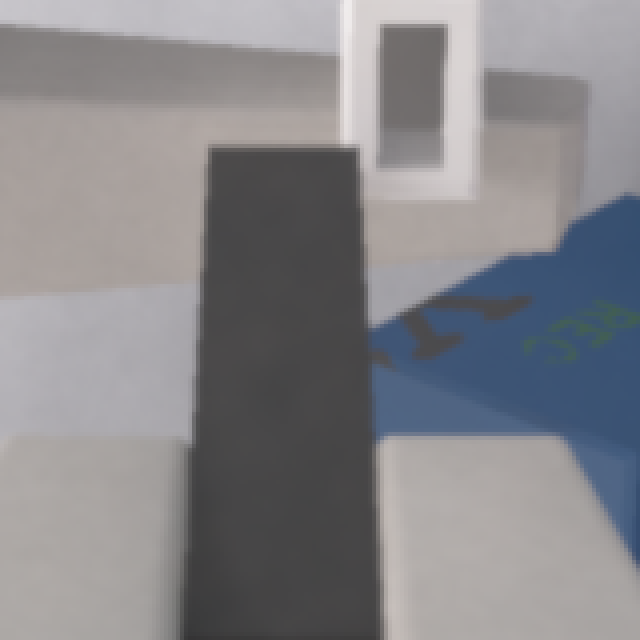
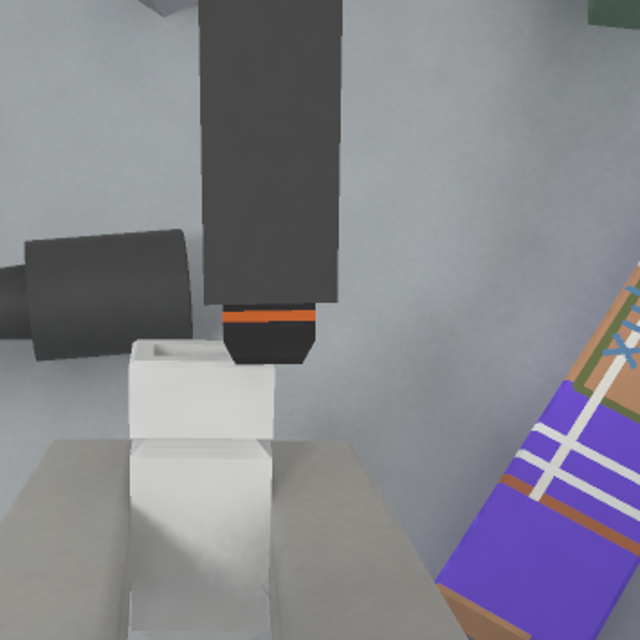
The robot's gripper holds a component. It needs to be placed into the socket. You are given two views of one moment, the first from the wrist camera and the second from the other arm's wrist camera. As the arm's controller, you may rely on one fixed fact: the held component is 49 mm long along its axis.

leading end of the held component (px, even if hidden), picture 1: (283, 196)
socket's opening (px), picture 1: (412, 97)
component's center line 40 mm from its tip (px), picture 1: (283, 618)
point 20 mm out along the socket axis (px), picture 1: (412, 283)
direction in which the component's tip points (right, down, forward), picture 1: [-0.01, -0.52, 0.85]
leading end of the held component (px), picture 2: (268, 361)
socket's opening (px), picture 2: (201, 350)
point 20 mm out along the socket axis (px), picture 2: (204, 75)
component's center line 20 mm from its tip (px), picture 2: (268, 69)
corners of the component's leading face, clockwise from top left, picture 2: (235, 359), (300, 358), (302, 363), (235, 365)
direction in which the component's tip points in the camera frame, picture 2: [0.02, 0.93, 0.36]
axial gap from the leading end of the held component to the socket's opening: 0.9 mm
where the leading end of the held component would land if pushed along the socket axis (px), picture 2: (268, 373)
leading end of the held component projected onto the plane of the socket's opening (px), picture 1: (284, 188)
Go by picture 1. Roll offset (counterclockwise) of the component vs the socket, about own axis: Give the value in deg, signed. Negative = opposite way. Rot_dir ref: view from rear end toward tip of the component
0
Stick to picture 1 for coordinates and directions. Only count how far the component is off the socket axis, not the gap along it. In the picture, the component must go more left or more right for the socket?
More right
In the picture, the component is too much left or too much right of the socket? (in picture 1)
Too much left
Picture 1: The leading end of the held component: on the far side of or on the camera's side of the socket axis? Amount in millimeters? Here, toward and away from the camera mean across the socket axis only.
far side, 5.0 mm
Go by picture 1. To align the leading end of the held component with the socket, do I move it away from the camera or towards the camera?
towards
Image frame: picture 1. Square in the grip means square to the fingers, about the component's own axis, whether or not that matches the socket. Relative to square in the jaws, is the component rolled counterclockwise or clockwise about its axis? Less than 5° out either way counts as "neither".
neither
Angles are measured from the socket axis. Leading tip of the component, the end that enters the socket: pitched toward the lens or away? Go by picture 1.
Away
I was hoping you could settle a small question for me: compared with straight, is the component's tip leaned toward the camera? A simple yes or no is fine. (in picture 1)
No
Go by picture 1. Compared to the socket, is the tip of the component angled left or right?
Left.
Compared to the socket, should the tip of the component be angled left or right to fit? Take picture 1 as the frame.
Right.
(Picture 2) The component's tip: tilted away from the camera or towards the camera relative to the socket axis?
towards
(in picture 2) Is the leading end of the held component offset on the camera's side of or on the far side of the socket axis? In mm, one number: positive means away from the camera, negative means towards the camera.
-6.0
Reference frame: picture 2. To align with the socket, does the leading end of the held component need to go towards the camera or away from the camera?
away
